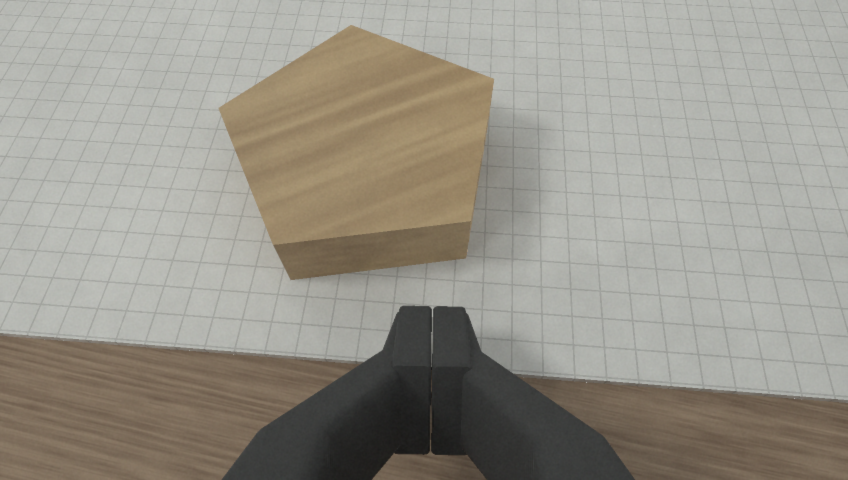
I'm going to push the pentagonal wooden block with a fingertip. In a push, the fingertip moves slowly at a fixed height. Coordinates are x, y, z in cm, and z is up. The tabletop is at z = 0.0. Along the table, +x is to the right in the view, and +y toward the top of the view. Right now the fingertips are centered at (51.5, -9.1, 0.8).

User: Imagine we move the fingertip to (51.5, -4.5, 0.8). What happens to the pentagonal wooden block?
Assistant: It slides, and turns counterclockwise by about 15° (seen from above).

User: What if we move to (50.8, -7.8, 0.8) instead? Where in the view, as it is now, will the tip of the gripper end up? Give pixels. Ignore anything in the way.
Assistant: (404, 301)
